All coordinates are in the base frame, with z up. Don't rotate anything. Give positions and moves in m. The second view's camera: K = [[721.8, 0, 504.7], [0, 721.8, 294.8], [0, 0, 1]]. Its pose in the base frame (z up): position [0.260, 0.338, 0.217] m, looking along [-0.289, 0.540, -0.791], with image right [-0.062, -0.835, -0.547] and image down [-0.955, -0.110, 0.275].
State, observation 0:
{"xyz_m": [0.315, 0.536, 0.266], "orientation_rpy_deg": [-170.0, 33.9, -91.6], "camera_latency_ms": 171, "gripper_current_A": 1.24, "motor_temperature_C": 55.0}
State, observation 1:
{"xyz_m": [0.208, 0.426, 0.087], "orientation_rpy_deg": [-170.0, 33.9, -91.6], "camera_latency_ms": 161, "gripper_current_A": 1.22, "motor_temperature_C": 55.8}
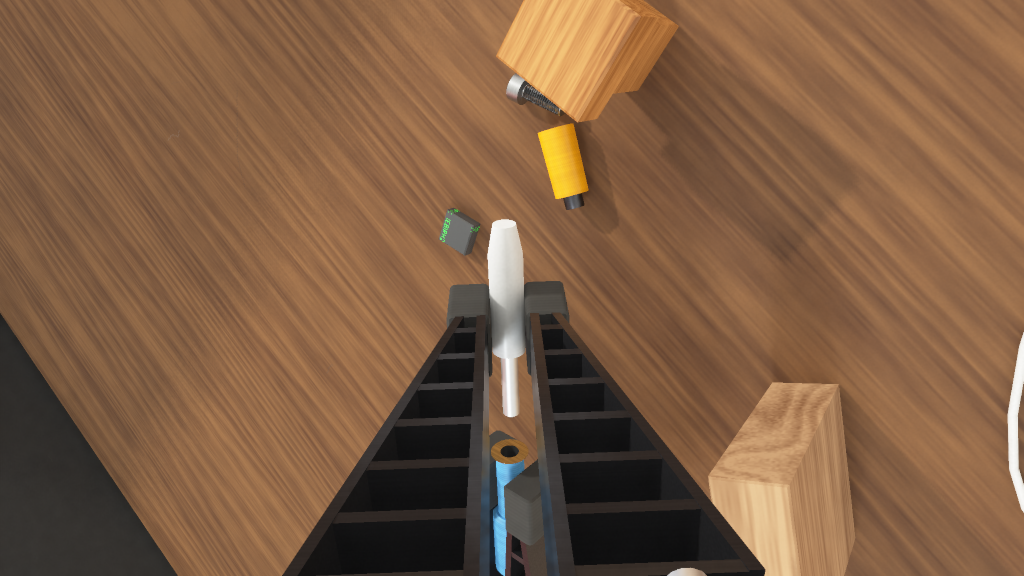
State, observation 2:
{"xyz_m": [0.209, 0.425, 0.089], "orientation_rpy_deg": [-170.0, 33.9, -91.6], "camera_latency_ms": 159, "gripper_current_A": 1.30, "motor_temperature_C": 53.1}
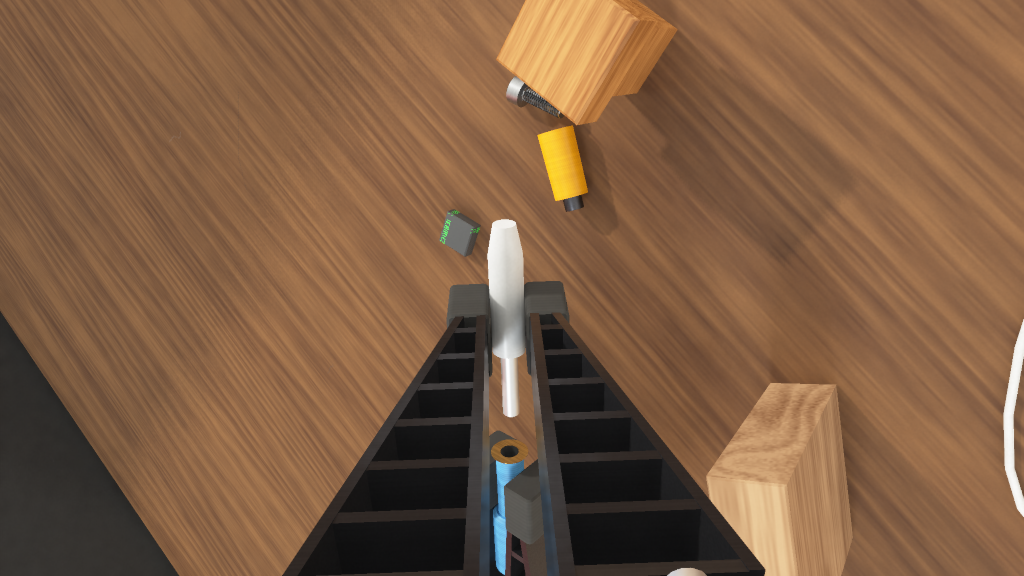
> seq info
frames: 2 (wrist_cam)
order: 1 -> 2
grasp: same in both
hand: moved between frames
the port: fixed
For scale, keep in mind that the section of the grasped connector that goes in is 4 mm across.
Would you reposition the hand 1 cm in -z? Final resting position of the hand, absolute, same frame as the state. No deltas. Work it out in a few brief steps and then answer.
Now at [0.209, 0.425, 0.089]
Move by [0.000, 0.000, -0.010]
x: 0.209 + 0.000 = 0.209
y: 0.425 + 0.000 = 0.425
z: 0.089 - 0.010 = 0.079
So: [0.209, 0.425, 0.079]

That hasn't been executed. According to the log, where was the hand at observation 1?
[0.208, 0.426, 0.087]
